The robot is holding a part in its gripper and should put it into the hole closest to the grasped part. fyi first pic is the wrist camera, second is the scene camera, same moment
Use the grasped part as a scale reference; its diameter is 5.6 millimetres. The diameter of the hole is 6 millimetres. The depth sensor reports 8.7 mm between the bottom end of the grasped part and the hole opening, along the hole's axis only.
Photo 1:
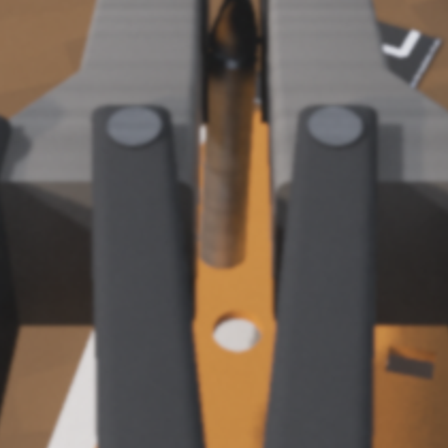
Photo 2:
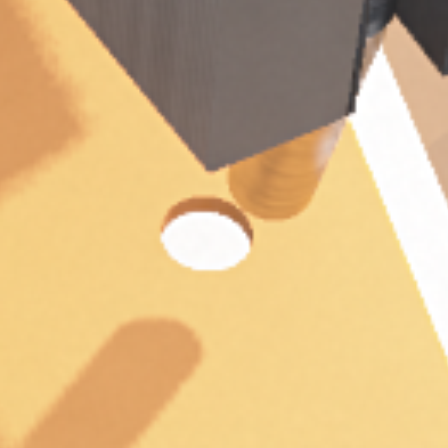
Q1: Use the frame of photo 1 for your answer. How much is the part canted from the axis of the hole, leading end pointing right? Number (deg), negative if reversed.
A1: -3

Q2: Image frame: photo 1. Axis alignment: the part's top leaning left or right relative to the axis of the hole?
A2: Right

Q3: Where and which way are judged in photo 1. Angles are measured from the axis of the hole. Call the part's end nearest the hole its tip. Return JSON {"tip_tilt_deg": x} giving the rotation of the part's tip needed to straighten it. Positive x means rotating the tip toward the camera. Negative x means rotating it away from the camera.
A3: {"tip_tilt_deg": -13}

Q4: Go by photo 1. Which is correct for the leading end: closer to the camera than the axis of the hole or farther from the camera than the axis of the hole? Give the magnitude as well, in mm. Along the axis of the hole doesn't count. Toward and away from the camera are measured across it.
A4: 3.5 mm farther

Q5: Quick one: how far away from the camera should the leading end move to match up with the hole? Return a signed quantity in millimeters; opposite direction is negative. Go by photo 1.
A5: -3.5

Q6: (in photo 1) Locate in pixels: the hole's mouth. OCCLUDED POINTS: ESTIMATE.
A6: (237, 330)

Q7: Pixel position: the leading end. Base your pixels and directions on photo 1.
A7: (222, 258)

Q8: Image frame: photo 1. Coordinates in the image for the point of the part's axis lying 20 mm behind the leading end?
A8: (230, 111)

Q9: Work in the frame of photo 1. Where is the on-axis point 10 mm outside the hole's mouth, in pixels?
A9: (237, 274)

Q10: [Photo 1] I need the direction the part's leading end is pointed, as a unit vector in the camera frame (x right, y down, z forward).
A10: [-0.05, 0.93, 0.36]

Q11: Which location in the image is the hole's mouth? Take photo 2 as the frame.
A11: (206, 233)

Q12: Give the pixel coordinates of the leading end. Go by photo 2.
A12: (270, 183)

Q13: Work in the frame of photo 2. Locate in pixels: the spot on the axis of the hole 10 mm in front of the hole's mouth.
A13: (218, 141)

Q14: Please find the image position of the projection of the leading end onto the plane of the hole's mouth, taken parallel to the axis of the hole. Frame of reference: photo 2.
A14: (258, 262)

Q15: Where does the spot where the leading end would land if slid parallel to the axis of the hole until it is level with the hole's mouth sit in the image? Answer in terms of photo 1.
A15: (222, 306)

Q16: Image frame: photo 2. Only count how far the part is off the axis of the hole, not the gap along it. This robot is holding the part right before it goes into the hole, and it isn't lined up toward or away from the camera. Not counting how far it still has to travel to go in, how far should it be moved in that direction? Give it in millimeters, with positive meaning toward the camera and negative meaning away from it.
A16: -1.7 mm

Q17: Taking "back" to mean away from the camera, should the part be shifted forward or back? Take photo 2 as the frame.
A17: back
